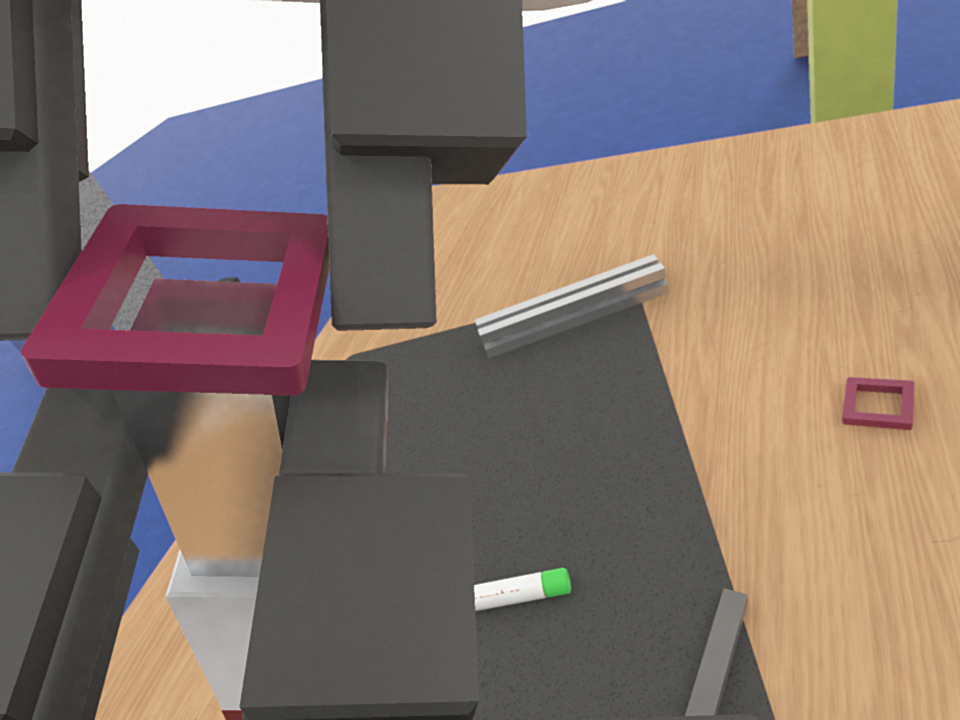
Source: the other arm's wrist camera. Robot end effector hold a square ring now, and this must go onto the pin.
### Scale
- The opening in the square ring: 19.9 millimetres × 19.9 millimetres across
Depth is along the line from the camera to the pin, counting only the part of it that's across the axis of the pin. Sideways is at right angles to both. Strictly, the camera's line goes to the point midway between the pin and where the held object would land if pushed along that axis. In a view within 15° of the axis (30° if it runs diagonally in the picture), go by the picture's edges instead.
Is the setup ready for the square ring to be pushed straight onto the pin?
Yes. It's lined up and straight, so guide it straight on.

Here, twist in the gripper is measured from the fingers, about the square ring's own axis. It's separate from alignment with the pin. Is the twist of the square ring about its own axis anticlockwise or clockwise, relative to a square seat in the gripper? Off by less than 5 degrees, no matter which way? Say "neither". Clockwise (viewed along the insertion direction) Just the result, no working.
clockwise

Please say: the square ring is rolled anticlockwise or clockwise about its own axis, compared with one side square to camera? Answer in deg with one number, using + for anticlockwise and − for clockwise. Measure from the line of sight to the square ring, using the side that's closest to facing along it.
-22.5

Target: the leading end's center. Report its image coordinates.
(203,307)

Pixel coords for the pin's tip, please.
(208,327)

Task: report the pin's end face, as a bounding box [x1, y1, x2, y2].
[107, 278, 294, 383]

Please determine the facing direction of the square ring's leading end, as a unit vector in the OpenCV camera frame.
[-0.08, 0.70, 0.70]

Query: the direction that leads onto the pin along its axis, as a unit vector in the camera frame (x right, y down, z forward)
[-0.08, 0.70, 0.71]

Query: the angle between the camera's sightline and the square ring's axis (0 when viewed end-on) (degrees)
50.6

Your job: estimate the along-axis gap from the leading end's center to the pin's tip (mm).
3.7

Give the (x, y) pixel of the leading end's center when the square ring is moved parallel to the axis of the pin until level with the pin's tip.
(209,328)
